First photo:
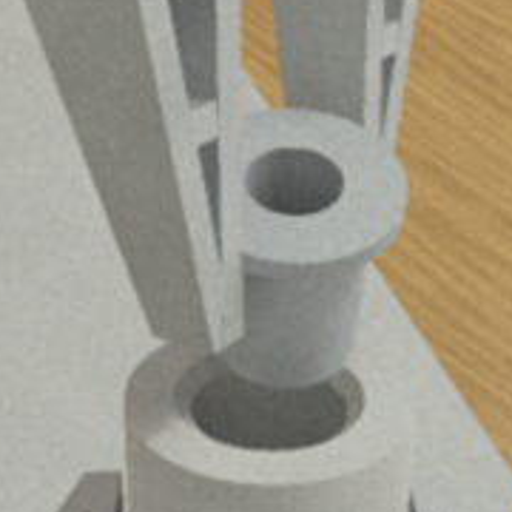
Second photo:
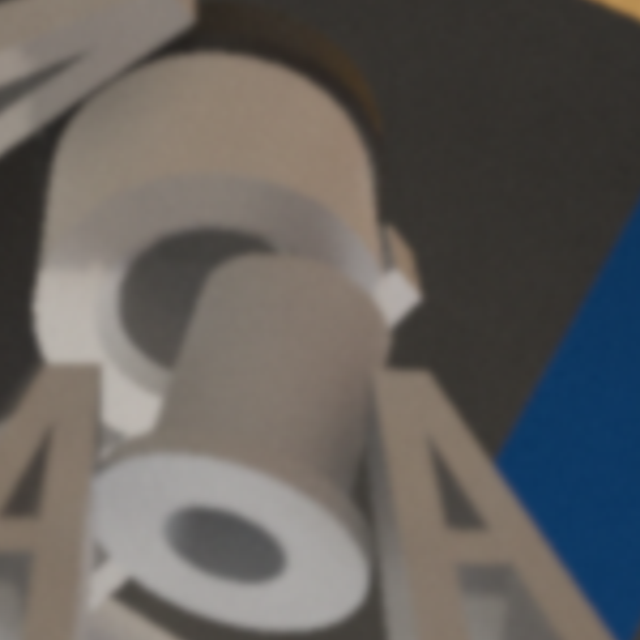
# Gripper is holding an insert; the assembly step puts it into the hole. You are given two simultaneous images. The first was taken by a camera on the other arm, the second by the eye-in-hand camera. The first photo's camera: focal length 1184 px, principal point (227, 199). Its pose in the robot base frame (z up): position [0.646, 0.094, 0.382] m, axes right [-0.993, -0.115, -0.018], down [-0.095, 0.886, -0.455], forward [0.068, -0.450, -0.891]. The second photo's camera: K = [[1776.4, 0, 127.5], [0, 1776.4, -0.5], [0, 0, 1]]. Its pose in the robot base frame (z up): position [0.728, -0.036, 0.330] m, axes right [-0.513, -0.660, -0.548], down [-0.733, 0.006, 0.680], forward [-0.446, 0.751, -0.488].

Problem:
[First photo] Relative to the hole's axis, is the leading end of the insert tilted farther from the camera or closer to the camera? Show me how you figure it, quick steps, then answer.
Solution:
If it were straight, the insert would be seen about 60° from end-on
It's seen about 40° from end-on
Its rear end leans 60 - 40 = 20° closer to the camera, so its leading end points farther from the camera
So: Farther

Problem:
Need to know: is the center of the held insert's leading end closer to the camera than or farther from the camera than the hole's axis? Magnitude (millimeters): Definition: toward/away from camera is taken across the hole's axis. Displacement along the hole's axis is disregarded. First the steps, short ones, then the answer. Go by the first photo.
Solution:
The first photo: leading end at (283, 329), hole at (269, 394)
The second photo: leading end at (295, 319), hole at (210, 318)
Let g be the gap along the axis, d the offset away from the first photo's camera, and s the offset to the right in the first photo
s ≈ 1.2 mm
In the first photo it looks 6.1 mm out along the axis: 0.84 g + 0.55 d = 6.1
In the second photo it looks 6.1 mm across the axis (right is positive): 0.85 d + 0.53 s = 6.1
Solving: g = 3.1 mm, d = 6.4 mm
So: 6.4 mm farther

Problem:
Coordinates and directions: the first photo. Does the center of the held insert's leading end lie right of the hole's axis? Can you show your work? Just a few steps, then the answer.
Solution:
Leading end at (283, 329), hole at (269, 394)
Gap along the axis ≈ 3.1 mm
Pushed straight in, it lands at (282, 357)
Its miss has a component of 12.5 px right
Scale that way ≈ 10.68 px/mm
Offset = 12.5 / 10.68 = 1.2 mm
So: Yes

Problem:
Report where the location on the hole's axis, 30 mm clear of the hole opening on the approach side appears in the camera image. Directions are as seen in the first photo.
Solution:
(275, 80)

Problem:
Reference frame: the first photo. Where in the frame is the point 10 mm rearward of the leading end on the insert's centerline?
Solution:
(288, 256)

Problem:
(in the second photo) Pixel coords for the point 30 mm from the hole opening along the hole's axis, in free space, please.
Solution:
(212, 636)

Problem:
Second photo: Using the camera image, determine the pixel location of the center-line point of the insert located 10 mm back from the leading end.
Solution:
(260, 430)

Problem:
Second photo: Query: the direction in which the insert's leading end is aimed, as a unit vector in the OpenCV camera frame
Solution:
[0.31, -0.64, 0.71]

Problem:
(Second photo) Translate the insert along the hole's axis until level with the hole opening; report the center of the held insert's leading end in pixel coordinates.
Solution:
(293, 292)
